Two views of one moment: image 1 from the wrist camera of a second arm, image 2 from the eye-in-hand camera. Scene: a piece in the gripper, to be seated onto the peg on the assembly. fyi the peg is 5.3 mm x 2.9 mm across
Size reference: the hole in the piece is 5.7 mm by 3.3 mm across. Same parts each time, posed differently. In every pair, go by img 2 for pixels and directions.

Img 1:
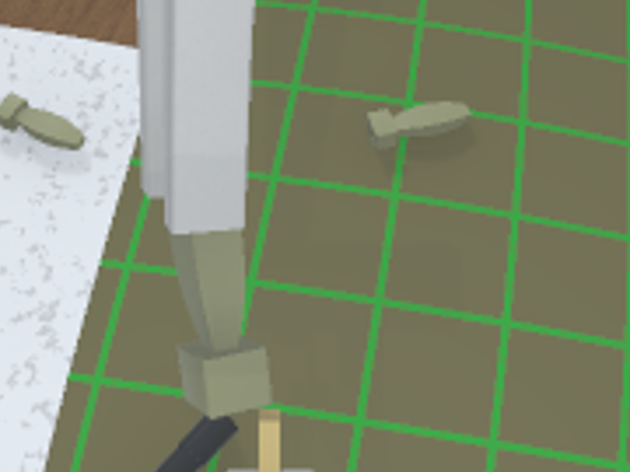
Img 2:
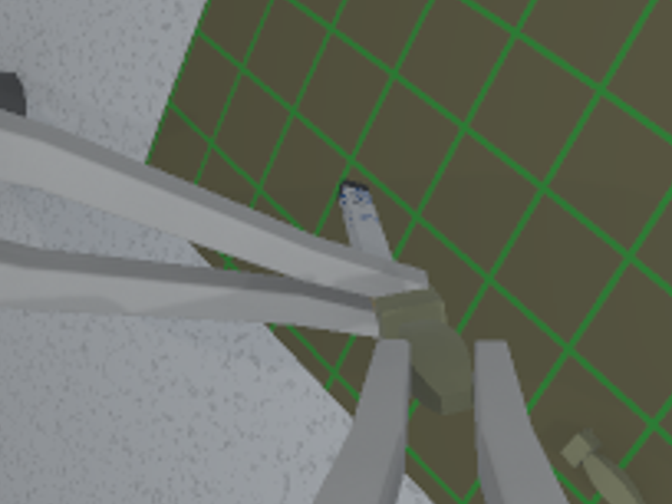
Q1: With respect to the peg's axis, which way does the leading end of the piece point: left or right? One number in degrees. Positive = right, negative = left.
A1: -4
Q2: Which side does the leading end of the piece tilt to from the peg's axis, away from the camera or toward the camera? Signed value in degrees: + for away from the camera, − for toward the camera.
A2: 5
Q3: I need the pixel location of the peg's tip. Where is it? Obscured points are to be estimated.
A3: (397, 335)
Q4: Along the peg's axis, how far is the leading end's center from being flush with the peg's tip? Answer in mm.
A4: 1.9 mm

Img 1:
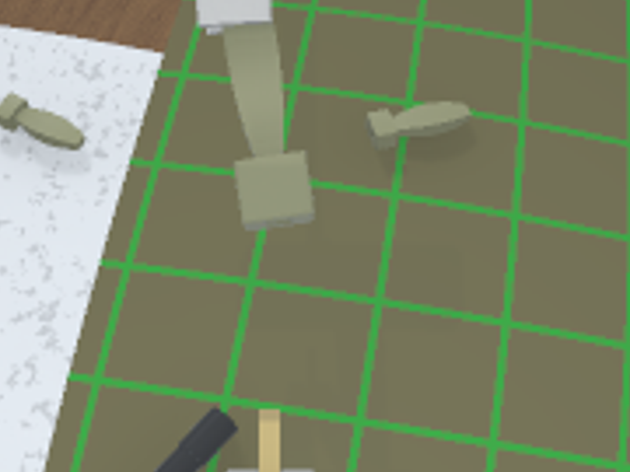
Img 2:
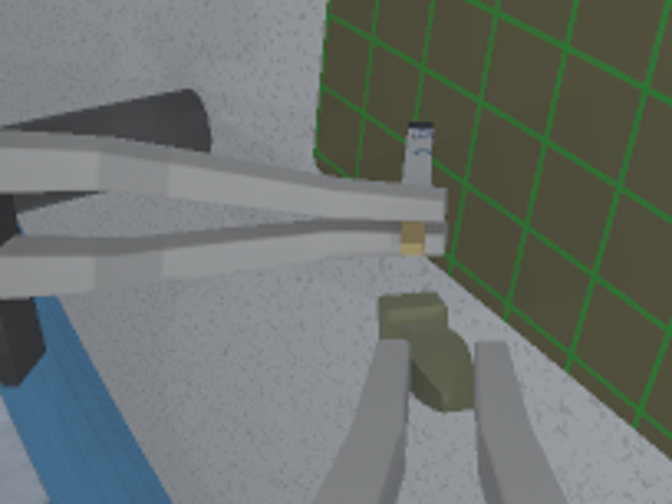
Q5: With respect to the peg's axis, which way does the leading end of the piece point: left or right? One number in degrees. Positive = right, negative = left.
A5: -13
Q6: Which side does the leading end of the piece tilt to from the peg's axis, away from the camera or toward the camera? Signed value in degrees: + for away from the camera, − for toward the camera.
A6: 10
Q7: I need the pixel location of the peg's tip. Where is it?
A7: (411, 250)
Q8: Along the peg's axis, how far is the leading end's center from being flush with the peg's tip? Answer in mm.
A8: 27.0 mm

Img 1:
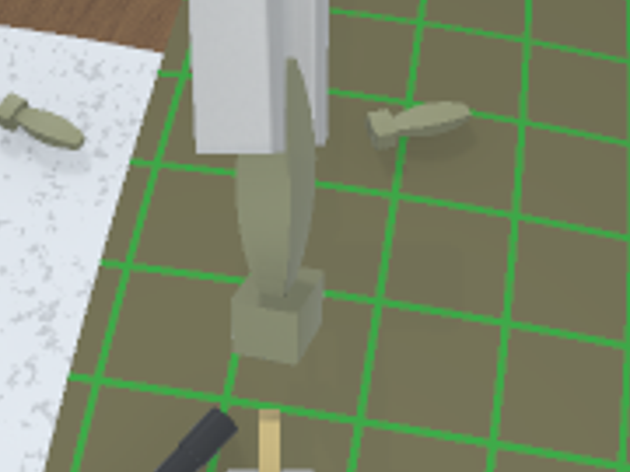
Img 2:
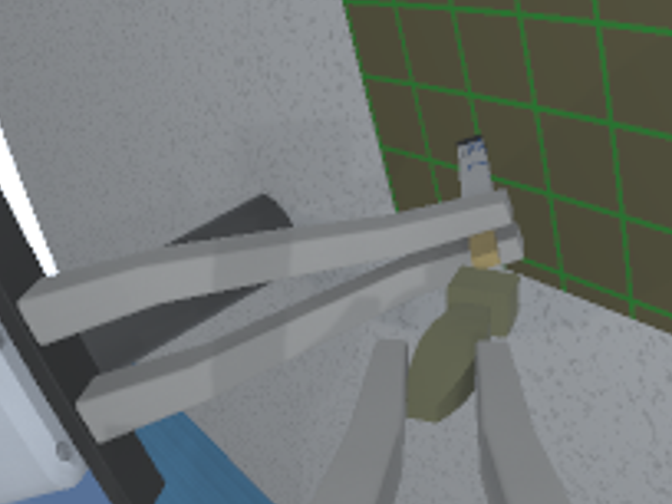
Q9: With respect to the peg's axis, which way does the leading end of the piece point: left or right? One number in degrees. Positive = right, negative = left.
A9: 19
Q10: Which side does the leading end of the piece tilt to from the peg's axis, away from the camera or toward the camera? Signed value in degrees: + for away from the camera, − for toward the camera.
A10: -4
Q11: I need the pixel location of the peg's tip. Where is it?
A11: (485, 261)
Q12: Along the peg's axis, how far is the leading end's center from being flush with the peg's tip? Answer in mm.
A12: 11.3 mm

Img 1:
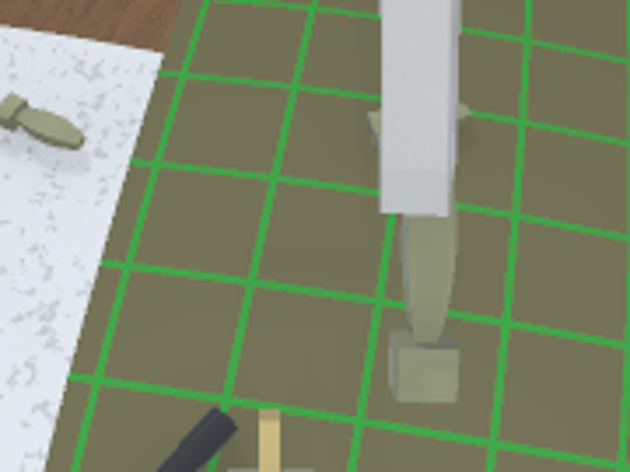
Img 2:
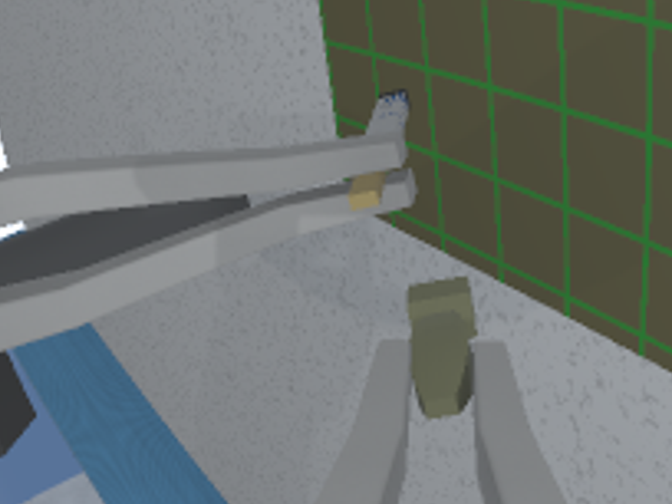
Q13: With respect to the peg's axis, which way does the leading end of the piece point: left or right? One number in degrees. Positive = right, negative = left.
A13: -1
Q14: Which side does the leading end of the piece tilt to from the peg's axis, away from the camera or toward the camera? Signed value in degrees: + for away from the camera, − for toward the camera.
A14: 0
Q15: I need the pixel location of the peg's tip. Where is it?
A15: (363, 200)
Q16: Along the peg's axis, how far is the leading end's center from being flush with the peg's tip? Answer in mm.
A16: 0.5 mm
